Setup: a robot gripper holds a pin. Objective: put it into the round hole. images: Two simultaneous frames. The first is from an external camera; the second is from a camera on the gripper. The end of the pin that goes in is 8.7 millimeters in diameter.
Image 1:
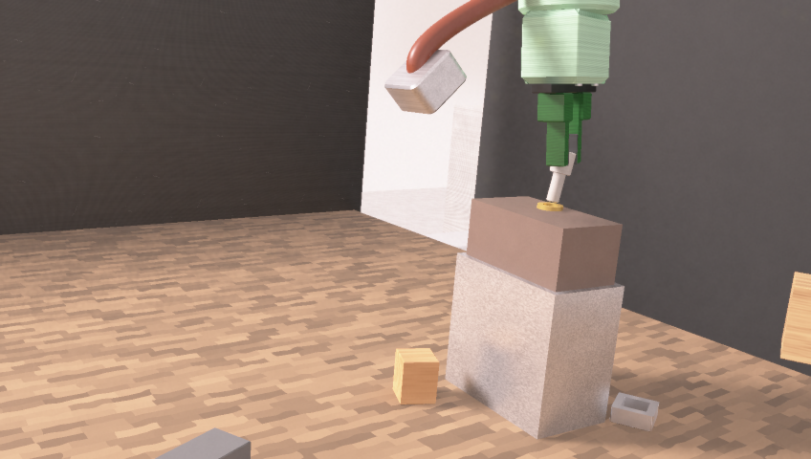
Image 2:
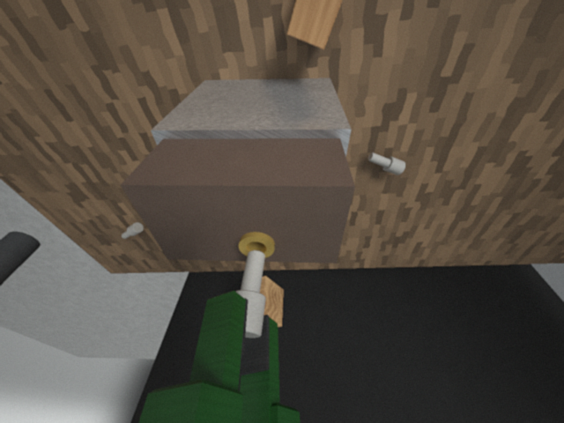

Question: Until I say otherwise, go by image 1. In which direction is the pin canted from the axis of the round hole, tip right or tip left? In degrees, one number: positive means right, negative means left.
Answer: -8
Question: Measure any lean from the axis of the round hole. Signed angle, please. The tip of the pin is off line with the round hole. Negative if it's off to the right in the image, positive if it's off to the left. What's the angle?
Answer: 8°
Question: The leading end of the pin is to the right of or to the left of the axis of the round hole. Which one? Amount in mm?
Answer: right, 1.1 mm
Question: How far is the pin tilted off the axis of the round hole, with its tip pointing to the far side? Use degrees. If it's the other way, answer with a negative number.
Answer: -4
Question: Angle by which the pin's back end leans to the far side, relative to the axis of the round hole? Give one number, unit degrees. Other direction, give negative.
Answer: 4
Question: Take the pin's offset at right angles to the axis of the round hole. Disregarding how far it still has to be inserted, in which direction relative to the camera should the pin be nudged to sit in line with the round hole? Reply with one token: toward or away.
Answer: toward
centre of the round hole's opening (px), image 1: (550, 204)
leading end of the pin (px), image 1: (552, 201)
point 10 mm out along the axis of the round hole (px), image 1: (552, 190)
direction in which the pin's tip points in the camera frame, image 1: [-0.22, 0.96, 0.18]
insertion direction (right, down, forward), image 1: [-0.08, 0.97, 0.22]
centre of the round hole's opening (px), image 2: (256, 248)
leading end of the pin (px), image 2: (256, 253)
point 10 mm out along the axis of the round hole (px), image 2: (253, 265)
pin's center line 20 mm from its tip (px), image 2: (249, 293)
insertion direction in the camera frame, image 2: [0.04, -0.69, 0.72]
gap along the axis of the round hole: 2.2 mm
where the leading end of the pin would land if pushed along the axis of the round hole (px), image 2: (257, 250)
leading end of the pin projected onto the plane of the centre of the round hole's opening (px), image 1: (551, 204)
